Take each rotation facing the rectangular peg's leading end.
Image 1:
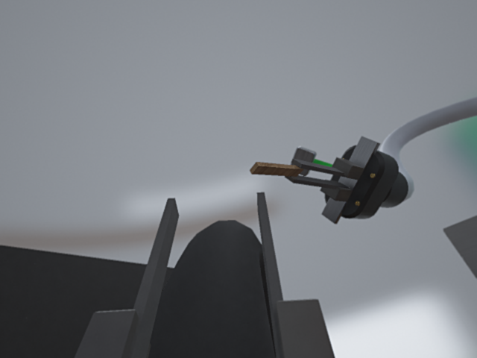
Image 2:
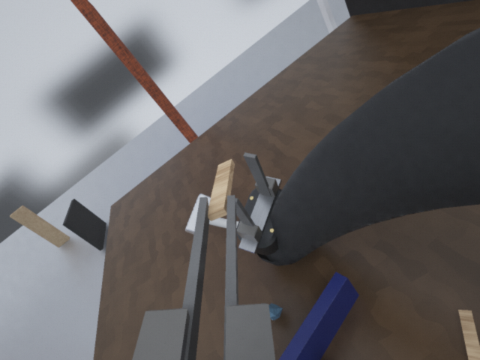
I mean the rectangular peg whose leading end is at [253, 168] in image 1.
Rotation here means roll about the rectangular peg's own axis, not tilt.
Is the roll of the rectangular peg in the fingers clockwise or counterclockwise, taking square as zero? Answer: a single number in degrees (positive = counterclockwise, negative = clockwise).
-25
